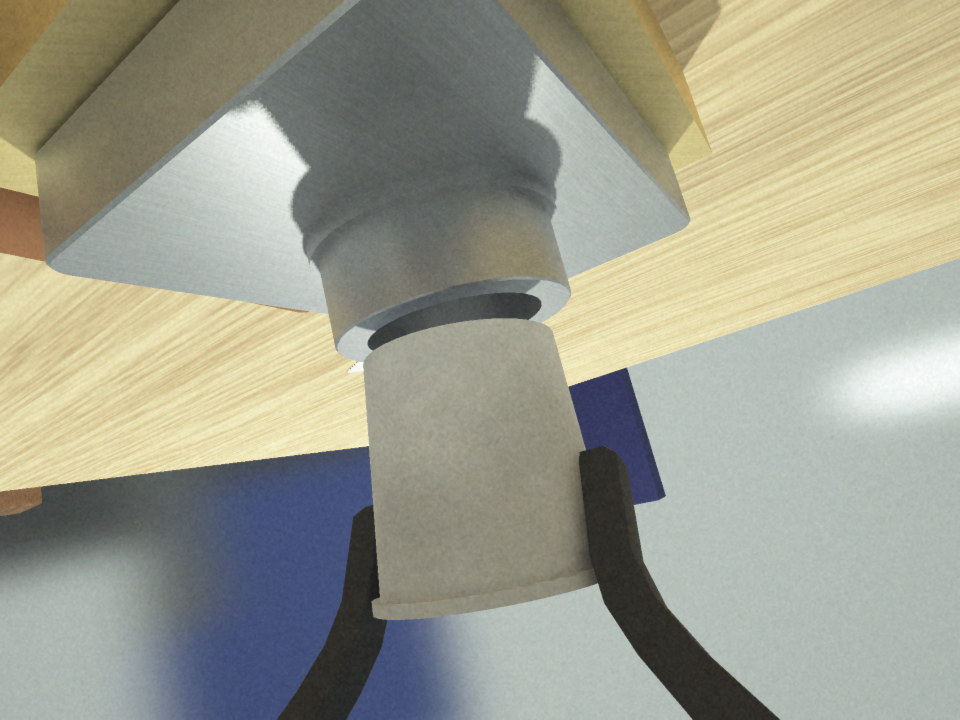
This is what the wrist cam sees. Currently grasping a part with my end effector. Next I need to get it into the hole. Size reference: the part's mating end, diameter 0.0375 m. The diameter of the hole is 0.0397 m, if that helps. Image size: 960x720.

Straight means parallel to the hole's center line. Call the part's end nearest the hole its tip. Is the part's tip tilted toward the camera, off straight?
No.
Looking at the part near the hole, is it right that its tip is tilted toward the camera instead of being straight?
No
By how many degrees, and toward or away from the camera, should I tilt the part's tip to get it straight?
3 degrees, toward the camera.
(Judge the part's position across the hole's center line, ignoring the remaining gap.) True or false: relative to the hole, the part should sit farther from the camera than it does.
True
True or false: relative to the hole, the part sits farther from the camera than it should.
False
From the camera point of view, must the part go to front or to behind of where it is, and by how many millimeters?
To behind, 14 mm
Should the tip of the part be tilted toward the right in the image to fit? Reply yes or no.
no
